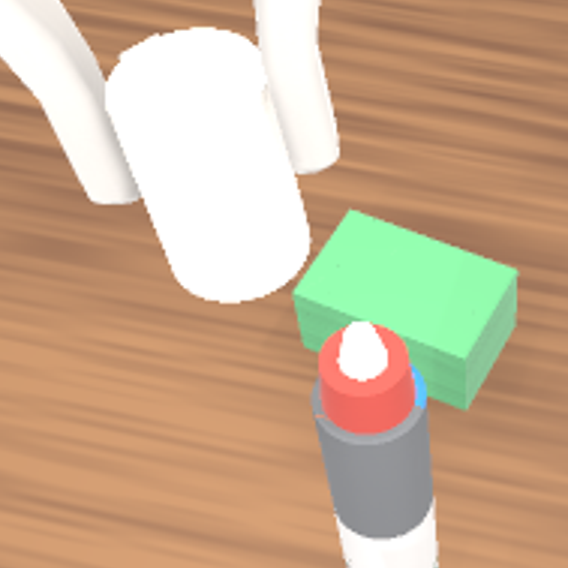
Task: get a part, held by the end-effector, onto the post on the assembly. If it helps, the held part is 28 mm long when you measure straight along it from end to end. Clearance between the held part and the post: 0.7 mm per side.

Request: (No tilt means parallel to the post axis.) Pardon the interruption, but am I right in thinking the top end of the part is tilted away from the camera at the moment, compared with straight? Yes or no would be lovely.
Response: Yes
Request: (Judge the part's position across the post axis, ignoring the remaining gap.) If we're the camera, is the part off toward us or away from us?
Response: away from us
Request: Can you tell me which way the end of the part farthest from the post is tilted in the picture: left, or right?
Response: Left
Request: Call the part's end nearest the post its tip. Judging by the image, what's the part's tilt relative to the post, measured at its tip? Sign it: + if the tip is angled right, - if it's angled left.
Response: 3°
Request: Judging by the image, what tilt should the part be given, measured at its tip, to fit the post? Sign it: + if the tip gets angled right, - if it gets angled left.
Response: -3°
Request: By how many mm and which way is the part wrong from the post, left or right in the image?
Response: 14.1 mm left
